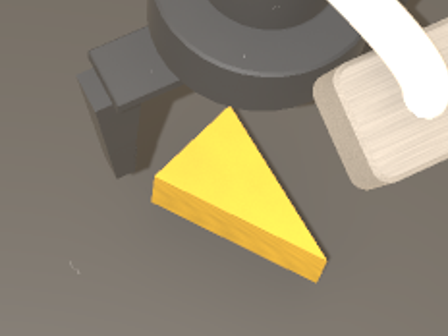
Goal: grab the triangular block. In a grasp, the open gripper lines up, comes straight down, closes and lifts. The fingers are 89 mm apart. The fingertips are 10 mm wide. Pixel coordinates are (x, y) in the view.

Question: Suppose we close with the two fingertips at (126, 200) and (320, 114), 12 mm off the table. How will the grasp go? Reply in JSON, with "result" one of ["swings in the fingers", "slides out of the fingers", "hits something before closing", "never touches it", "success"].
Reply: {"result": "success"}
